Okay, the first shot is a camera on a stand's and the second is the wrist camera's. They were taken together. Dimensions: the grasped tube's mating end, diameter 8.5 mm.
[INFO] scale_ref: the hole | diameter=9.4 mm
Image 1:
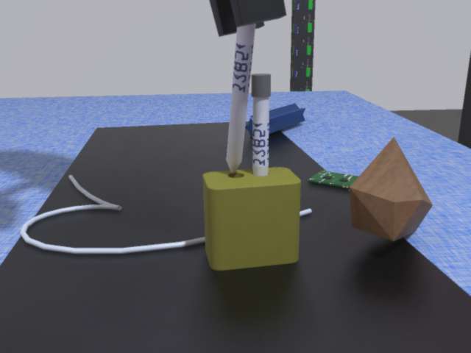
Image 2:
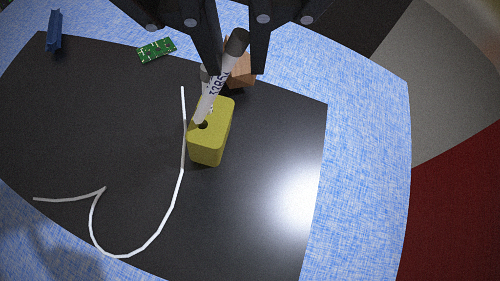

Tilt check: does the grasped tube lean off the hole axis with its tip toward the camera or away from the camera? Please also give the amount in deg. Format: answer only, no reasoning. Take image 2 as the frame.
2.9 deg away

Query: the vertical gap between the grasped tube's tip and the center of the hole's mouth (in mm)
0.4

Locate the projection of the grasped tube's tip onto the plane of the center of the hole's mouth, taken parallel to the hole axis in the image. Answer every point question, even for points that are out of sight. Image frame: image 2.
(196, 123)

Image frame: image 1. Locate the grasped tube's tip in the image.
(232, 172)

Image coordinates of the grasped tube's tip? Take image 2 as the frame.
(196, 123)

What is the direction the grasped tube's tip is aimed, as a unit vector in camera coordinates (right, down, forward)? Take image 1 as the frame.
[-0.07, 0.84, 0.53]

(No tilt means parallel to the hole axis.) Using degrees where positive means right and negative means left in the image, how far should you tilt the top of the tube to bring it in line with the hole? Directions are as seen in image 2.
-14.5°

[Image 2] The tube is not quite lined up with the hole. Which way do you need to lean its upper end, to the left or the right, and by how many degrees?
To the left, 14.5°

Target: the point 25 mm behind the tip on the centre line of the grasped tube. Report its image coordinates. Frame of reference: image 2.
(203, 108)

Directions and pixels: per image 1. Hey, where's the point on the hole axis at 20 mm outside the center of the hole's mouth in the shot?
(235, 139)

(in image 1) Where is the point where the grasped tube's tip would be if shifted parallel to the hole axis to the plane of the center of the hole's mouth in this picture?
(232, 172)

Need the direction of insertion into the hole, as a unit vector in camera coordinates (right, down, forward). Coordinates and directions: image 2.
[-0.17, 0.42, 0.89]

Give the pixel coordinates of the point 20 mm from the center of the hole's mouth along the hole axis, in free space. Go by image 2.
(201, 111)

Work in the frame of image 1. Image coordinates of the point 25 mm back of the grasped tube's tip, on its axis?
(236, 131)

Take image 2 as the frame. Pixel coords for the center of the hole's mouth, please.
(202, 124)

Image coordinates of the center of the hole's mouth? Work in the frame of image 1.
(235, 175)

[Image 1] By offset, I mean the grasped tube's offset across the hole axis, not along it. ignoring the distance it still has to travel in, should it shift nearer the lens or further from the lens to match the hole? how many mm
nearer the lens, 4.7 mm

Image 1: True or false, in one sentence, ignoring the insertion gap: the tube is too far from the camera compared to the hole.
True, it is too far from the camera.
